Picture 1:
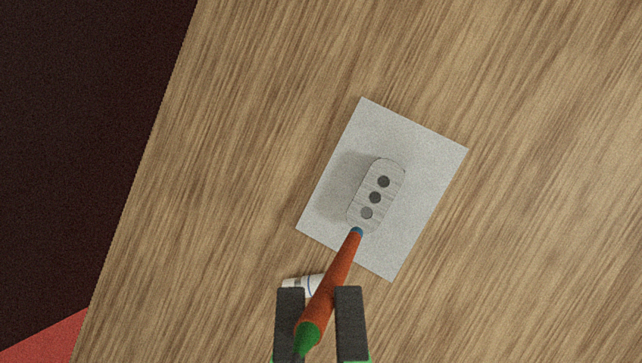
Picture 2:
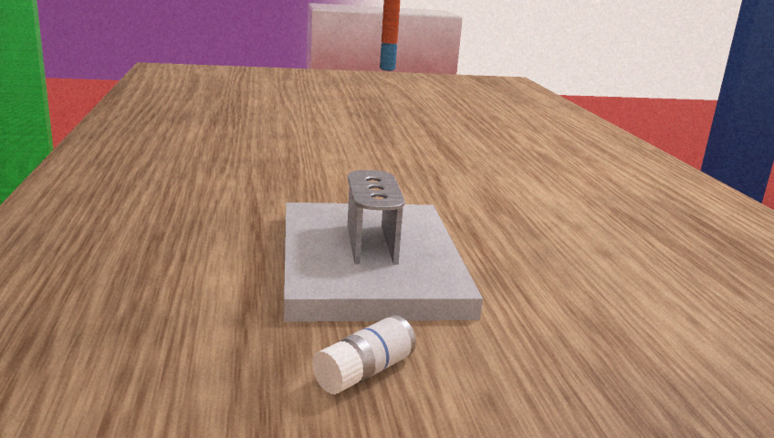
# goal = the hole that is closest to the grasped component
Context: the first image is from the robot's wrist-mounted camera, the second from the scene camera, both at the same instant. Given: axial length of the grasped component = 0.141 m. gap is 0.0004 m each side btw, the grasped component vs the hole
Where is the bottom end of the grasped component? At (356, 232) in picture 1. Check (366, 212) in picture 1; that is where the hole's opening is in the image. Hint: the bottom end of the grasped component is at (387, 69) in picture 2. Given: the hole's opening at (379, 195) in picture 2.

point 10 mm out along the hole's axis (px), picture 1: (365, 215)
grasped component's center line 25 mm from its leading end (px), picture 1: (351, 243)
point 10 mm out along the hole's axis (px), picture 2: (380, 178)
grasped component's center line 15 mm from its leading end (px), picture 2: (389, 40)
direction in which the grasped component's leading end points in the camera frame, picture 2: [-0.07, 0.93, 0.36]
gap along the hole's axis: 70 mm
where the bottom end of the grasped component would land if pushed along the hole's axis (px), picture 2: (379, 195)
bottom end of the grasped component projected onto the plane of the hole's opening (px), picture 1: (366, 212)
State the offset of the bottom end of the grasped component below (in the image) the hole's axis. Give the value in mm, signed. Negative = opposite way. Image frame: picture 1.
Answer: 0
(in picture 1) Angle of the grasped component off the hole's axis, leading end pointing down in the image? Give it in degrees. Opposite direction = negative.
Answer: 0
